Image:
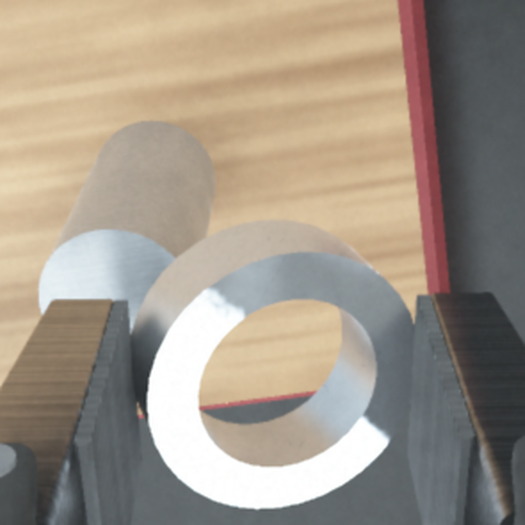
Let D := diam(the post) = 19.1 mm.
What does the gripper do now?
Swing the held part's back end 19° to the left and 6° away from the viewer, pivoting on its leading end. Shift the held part 1.8 cm to the left and 0.4 cm away from the viewer. Then push it straight on.
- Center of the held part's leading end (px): (259, 346)
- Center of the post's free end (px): (116, 301)
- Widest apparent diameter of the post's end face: 157 px
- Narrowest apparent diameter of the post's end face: 136 px
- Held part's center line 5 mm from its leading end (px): (273, 366)
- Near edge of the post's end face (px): (127, 231)
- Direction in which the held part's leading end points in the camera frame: [-0.33, -0.47, 0.82]

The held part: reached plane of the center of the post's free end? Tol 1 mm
No
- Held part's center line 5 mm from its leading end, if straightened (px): (258, 368)
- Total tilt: 20°
